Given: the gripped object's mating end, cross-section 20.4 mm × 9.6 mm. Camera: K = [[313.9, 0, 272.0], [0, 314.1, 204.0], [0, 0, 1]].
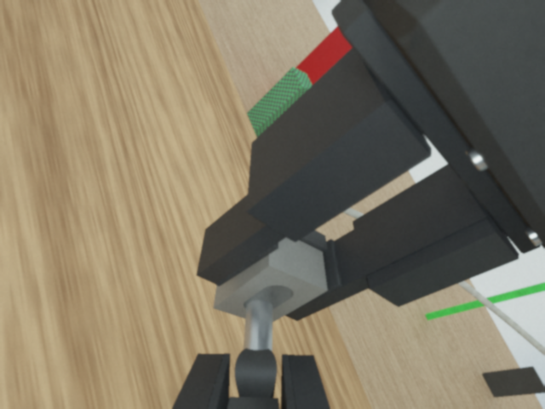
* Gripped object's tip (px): (259, 311)
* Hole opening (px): (267, 299)
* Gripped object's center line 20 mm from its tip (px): (257, 369)
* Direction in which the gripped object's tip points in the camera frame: [0.02, -0.73, 0.68]
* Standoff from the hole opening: 2 mm
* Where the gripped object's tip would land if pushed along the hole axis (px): (260, 306)

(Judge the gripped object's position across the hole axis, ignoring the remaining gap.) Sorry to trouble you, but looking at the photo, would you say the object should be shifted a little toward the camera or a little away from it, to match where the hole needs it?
toward

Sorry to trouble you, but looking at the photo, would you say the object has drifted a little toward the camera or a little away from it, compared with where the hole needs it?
away

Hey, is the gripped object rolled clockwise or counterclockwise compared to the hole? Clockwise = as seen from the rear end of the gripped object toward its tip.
Counterclockwise

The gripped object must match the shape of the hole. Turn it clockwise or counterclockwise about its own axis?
Clockwise

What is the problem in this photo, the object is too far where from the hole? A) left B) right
A

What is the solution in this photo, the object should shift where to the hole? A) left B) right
B
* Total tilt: 2°
